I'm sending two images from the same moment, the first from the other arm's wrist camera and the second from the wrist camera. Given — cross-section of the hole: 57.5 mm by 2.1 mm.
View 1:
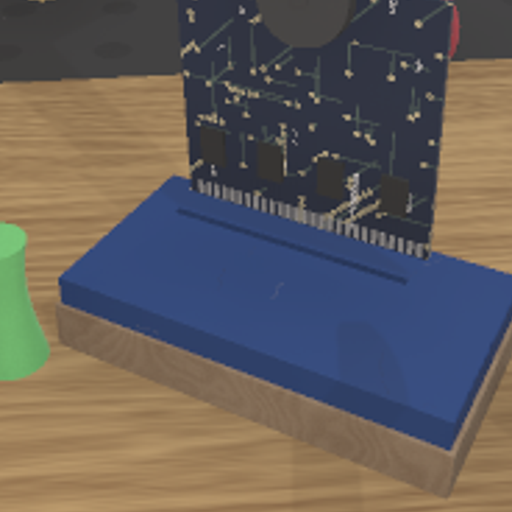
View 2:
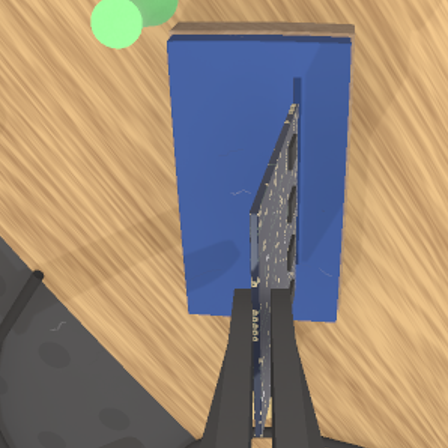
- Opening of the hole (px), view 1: (286, 244)
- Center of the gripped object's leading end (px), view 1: (304, 222)
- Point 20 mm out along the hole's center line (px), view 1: (288, 168)
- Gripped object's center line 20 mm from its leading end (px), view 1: (304, 145)
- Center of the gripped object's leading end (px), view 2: (293, 203)
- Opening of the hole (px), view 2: (296, 177)
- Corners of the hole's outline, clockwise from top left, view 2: (293, 78), (301, 79), (298, 263), (291, 262)
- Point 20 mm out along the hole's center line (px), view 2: (290, 211)
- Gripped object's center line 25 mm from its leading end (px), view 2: (280, 252)
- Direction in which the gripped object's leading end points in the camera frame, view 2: [0.17, -0.56, 0.81]
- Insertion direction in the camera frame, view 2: [0.11, -0.57, 0.82]
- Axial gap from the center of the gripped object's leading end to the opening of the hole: 7.5 mm
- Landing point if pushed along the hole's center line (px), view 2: (295, 191)
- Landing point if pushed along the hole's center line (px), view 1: (303, 249)
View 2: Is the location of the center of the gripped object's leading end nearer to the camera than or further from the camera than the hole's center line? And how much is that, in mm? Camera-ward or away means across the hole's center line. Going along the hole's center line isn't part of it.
Further, 4.3 mm
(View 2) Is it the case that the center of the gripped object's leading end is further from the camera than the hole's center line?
Yes
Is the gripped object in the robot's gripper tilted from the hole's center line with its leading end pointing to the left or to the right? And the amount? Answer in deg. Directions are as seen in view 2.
Right, 3 degrees
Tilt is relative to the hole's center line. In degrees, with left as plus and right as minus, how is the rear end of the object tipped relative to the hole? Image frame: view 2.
+3°
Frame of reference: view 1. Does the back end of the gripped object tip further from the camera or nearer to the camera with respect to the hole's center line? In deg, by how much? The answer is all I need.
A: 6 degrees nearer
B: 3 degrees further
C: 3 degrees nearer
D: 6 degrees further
C
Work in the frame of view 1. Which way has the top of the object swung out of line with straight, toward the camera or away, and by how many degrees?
Toward the camera, 3°
